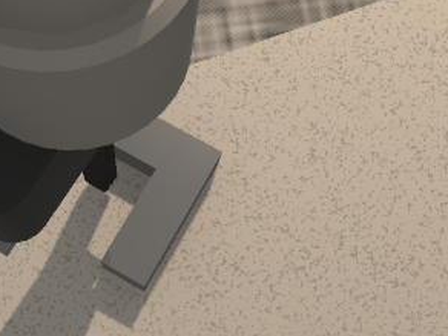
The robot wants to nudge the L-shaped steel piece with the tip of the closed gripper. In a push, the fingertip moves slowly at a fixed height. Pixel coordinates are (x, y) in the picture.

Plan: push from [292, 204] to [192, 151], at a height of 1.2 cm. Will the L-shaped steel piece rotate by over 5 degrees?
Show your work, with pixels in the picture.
In the picture, it goes mostly left.
The center of mass is at [156, 189].
The push's line passes above the center of mass.
Pushing left, above the center of mass, turns it counterclockwise.
Answer: Yes
